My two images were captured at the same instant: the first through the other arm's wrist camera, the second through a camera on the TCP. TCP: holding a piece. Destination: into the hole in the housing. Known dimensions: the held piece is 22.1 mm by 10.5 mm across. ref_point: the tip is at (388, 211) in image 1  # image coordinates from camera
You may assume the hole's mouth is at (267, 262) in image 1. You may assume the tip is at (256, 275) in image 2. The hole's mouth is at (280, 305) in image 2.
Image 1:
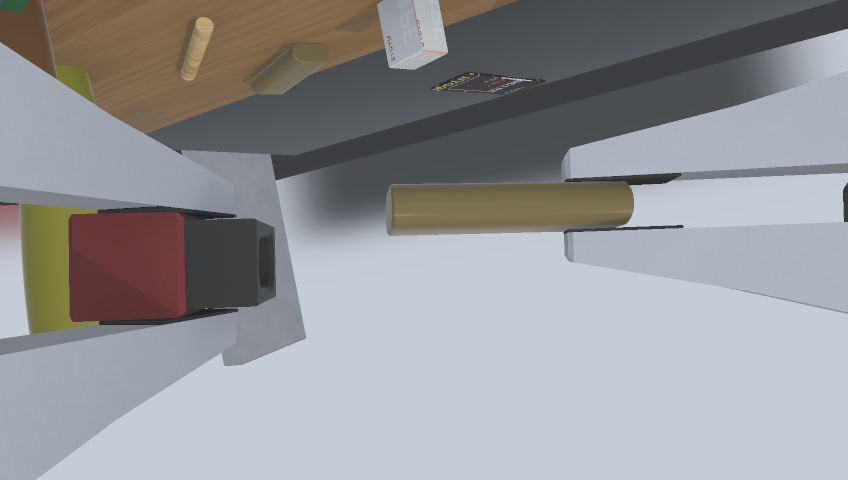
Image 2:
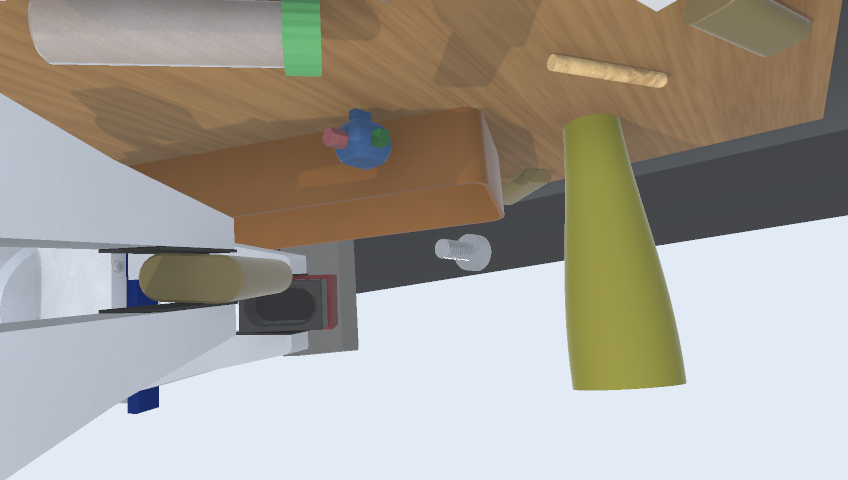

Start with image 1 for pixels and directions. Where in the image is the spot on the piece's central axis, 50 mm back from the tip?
(590, 207)
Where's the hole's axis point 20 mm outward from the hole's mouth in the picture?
(354, 259)
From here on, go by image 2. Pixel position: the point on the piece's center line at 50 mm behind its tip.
(200, 277)
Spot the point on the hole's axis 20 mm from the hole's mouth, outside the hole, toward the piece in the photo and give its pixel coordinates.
(267, 309)
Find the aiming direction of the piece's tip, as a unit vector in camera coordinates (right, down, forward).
[-0.04, 0.05, 1.00]
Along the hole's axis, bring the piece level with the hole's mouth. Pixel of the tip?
(276, 274)
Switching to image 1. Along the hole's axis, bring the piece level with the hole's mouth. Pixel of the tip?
(265, 213)
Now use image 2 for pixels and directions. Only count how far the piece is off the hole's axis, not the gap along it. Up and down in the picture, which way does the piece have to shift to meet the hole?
Down
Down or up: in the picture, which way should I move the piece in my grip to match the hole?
down
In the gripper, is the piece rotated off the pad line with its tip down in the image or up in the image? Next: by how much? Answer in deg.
0°
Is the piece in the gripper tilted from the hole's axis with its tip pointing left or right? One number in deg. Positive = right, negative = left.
0
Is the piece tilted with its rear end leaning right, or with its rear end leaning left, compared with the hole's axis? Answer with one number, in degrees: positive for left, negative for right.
0
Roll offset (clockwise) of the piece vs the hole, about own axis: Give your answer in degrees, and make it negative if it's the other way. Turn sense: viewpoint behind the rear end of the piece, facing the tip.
+4
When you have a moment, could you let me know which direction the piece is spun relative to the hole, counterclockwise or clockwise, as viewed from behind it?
Clockwise
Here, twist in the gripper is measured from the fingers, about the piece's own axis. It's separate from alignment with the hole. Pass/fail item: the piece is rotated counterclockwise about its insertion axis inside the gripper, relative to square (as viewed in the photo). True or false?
False
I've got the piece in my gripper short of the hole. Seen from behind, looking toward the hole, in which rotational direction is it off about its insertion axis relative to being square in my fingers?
Clockwise
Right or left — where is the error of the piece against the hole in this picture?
Left
